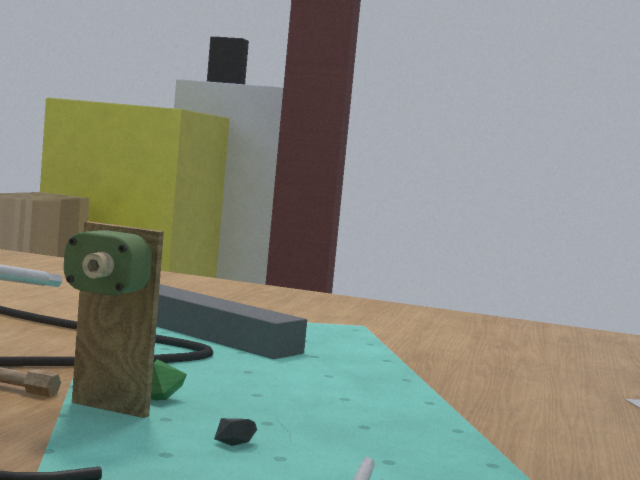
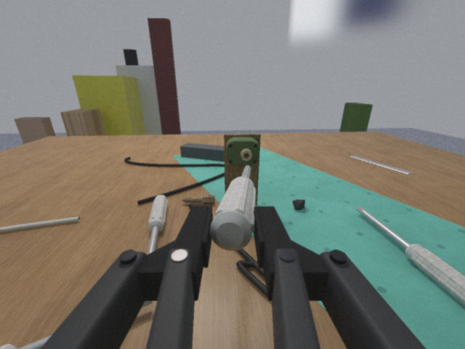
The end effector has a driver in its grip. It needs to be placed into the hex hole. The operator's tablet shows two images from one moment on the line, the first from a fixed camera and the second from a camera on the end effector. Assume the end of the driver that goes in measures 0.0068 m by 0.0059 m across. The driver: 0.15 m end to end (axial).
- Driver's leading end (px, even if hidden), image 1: (57, 280)
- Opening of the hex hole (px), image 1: (93, 265)
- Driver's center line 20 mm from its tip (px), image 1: (28, 276)
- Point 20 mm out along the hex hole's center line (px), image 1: (69, 269)
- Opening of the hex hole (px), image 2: (246, 155)
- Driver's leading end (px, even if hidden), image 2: (247, 168)
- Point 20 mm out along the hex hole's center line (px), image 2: (247, 161)
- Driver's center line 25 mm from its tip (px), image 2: (246, 172)
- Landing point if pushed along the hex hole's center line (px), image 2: (246, 159)
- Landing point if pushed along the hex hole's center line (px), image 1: (92, 274)
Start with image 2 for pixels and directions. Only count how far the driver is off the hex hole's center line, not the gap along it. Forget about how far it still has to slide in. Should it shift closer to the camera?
Yes
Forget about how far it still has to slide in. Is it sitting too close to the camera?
No
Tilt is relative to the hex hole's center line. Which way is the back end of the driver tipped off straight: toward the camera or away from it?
The back end is tipped toward the camera.
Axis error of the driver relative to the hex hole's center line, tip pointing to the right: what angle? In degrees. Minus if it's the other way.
4
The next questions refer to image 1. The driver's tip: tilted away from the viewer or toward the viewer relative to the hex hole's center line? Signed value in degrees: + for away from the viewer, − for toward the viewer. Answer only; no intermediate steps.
-3
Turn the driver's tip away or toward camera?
away
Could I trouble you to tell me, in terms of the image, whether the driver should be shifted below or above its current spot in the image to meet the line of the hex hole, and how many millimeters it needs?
Above, 4.4 mm
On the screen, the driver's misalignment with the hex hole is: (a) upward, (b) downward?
(b) downward
